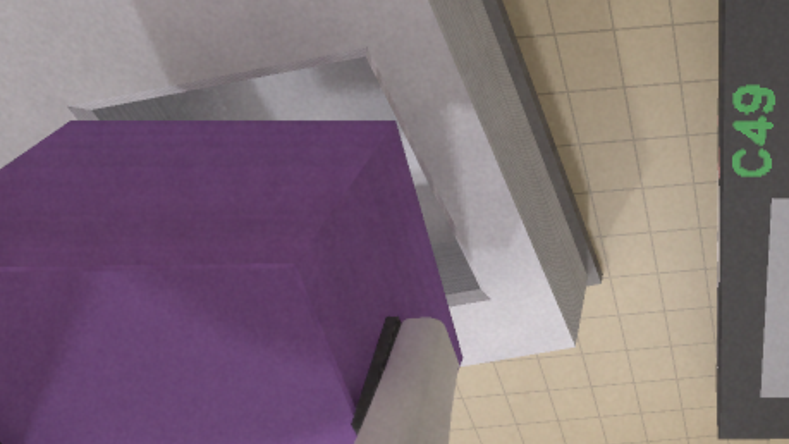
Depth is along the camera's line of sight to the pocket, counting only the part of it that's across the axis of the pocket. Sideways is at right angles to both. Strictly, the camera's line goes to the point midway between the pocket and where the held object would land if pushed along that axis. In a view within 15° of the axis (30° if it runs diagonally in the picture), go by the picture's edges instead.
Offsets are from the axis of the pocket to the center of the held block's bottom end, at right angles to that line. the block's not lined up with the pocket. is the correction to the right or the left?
to the left

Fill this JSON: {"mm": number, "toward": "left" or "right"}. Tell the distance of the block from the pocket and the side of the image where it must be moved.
{"mm": 2, "toward": "left"}

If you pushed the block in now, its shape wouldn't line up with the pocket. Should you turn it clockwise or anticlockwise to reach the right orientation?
Turn it anticlockwise.

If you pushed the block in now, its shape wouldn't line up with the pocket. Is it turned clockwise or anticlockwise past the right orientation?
It's turned clockwise past it.

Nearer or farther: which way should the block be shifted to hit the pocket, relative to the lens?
Farther

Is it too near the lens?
Yes
